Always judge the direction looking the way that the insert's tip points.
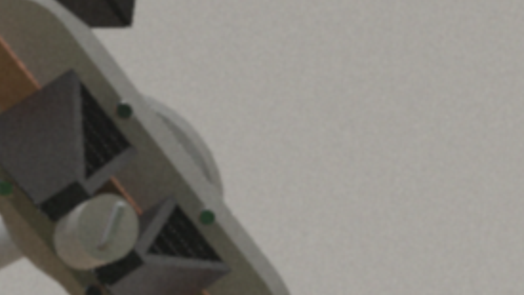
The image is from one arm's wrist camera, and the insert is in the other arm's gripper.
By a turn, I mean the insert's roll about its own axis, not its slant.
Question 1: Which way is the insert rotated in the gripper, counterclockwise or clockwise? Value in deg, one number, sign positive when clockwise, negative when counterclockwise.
31.3

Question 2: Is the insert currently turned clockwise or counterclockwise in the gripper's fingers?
clockwise
